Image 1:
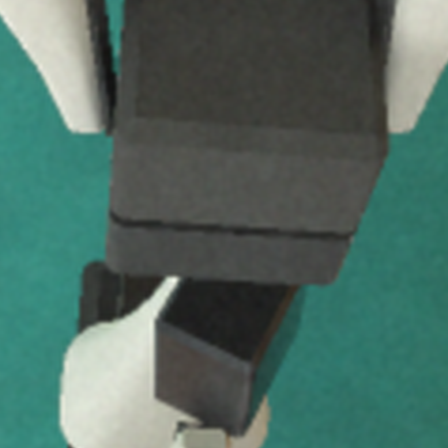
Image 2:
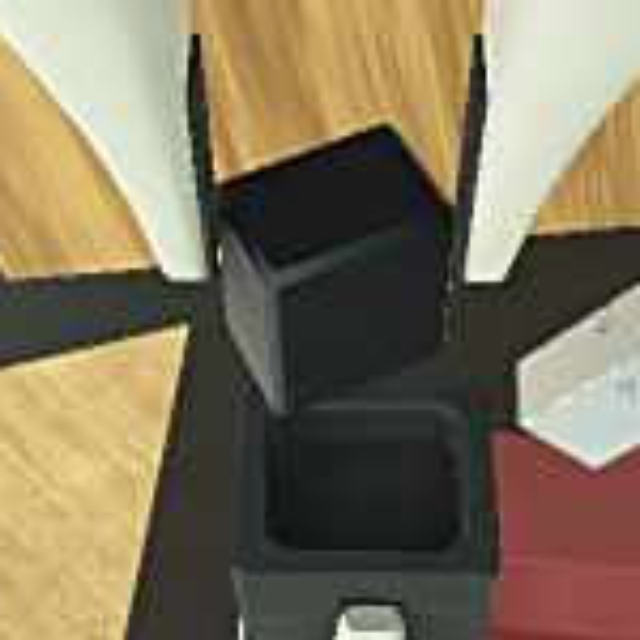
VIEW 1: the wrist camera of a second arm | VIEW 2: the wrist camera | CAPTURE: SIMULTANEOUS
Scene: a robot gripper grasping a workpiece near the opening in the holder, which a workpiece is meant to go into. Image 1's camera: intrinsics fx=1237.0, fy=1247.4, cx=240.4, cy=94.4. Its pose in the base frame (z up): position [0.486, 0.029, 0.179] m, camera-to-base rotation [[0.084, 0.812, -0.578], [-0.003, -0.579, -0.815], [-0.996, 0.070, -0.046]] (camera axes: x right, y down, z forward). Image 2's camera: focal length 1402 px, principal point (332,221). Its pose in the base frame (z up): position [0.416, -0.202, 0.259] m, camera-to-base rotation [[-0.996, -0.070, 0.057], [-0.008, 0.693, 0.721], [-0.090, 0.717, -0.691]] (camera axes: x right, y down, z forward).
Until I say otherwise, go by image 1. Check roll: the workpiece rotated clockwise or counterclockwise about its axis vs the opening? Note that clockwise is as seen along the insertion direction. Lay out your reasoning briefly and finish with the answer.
Across its leading end, its midline runs from (193,264) to (280,305)
Matched to the opening, that would run from (188,283) to (284,286)
So it's rolled about 26° counterclockwise
Answer: Counterclockwise
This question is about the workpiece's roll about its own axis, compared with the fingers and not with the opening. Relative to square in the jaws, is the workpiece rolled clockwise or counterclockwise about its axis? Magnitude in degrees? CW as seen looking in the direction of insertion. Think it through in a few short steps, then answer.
Across its leading end, its midline runs from (193,264) to (280,305)
Square in the fingers, that would run from (188,283) to (284,286)
So it's rolled about 26° counterclockwise
Answer: Counterclockwise, 26°
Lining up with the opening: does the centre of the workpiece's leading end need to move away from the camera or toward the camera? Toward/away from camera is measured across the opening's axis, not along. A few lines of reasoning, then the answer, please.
Image 1: leading end at (236,284), opening at (223,159)
Image 2: leading end at (335,338), opening at (365,473)
Let g be the gap along the axis, d the offset away from image 1's camera, and s the offset to the right in image 1
s ≈ 4.5 mm
In image 1 it looks 13.5 mm out along the axis: 0.55 g - 0.84 d + 0.03 s = 13.5
In image 2 it looks -3.5 mm across the axis (right is positive): 0.97 d - 0.25 s = -3.5
Solving: g = 20.6 mm, d = -2.4 mm
Answer: Away
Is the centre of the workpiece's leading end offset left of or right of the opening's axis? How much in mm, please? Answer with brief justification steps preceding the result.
Leading end at (236,284), opening at (223,159)
Gap along the axis ≈ 20.7 mm
Pushed straight in, it lands at (262,190)
Its miss has a component of 45.0 px right
Scale that way ≈ 9.9 px/mm
Offset = 45.0 / 9.9 = 4.5 mm
Answer: Right, 4.5 mm
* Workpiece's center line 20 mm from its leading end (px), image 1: (227,359)
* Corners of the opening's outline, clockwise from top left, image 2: (269,406), (461,407), (468,545), (264,544)
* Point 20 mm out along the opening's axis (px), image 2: (370,378)
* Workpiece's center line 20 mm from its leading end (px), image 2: (332,201)
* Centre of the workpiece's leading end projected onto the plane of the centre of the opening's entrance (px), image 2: (334,440)
